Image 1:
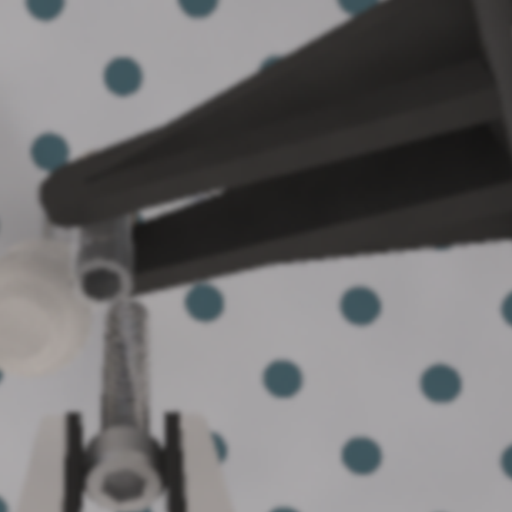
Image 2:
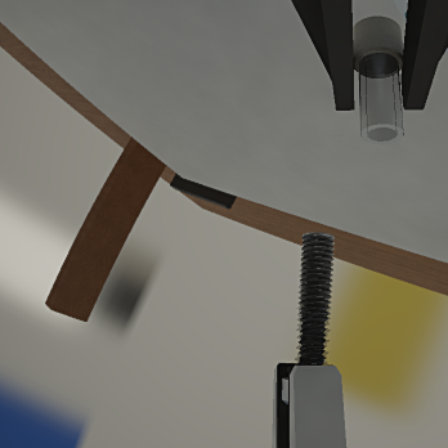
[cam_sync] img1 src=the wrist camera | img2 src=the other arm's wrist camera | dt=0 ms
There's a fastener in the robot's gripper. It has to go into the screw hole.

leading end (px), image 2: (318, 236)
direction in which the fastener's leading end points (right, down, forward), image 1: [0.04, -0.43, 0.90]
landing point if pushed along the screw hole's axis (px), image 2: (320, 115)
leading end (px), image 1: (127, 315)
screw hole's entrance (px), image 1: (101, 284)
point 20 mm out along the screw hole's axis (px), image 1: (99, 375)
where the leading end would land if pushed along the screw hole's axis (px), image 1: (126, 206)
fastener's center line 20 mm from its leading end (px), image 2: (312, 349)
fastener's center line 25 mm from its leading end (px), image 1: (124, 455)
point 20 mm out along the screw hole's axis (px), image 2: (385, 223)
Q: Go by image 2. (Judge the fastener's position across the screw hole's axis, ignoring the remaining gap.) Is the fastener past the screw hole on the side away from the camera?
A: No
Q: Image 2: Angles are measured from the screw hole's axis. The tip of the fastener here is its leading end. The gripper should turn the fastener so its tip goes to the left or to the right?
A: So the tip goes to the left.
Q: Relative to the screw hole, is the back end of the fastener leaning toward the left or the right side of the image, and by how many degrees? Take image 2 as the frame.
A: Toward the left side, 3 degrees
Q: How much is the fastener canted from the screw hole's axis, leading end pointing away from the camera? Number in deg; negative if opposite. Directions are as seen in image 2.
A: 0
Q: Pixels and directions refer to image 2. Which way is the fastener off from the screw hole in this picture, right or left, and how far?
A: Left, 12.6 mm
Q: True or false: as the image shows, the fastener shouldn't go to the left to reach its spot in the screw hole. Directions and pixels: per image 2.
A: True
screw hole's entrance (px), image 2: (382, 134)
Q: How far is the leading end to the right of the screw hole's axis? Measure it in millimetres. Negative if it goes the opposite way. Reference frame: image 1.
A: +3.7
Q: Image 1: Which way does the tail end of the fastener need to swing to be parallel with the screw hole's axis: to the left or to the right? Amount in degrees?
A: right, 1 deg
